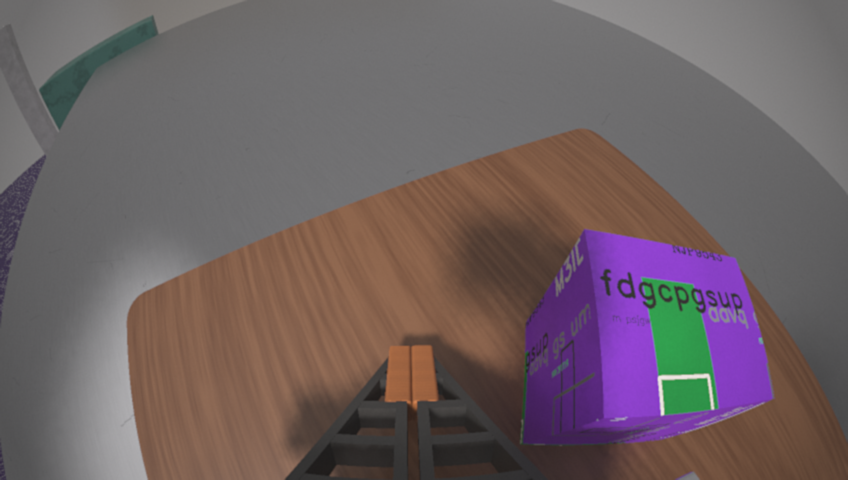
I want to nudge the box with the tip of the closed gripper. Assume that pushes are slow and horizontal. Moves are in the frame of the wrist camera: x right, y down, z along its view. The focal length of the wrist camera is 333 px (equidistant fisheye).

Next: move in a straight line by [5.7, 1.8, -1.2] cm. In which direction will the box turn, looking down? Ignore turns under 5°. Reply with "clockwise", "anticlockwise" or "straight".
anticlockwise
